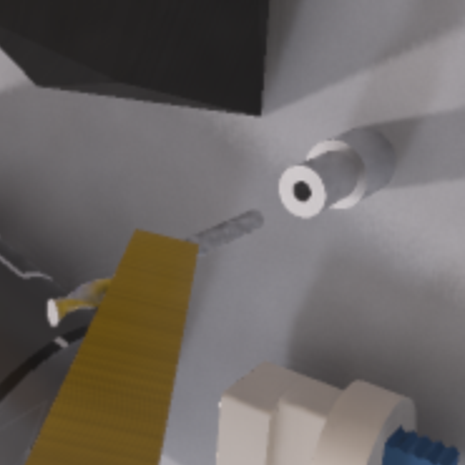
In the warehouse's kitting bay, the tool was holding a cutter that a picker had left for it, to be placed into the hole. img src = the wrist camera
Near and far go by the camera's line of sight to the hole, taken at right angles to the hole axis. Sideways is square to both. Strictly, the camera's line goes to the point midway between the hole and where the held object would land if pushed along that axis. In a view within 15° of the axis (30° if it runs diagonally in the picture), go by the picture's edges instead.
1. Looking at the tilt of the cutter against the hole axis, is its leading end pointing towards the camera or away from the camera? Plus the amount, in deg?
away, 5 deg
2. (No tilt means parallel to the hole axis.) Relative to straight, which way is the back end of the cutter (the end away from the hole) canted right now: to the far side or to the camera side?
Camera side
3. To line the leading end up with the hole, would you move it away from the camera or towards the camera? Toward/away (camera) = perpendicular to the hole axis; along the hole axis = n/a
away
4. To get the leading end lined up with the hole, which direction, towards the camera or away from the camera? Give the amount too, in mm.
away, 5 mm
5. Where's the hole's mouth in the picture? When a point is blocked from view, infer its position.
[301, 191]
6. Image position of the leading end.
[255, 218]
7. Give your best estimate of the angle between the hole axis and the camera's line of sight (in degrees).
34 deg
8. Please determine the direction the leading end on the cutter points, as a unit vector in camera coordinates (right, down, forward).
[0.42, -0.22, 0.88]
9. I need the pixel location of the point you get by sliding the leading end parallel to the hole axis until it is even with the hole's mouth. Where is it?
[324, 183]
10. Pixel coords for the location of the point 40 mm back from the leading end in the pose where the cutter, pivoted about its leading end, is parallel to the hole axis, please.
[84, 306]
